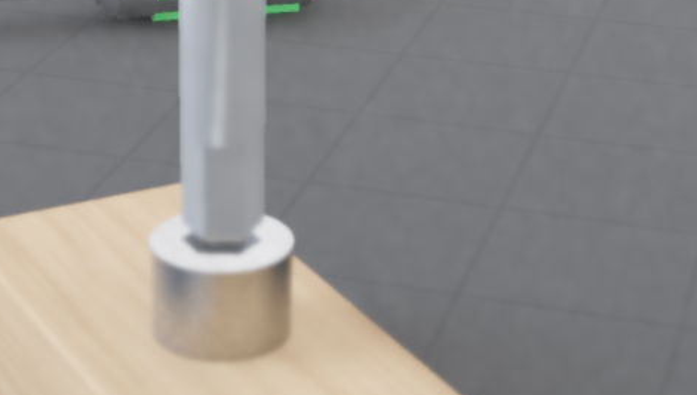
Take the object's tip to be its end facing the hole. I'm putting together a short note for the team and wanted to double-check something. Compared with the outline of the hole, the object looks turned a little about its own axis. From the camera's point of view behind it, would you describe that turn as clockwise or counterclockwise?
Counterclockwise

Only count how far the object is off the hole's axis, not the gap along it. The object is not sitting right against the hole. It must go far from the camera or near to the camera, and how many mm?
Far from the camera, by 12.1 mm.

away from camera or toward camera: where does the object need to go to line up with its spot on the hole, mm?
away from camera, 12.1 mm
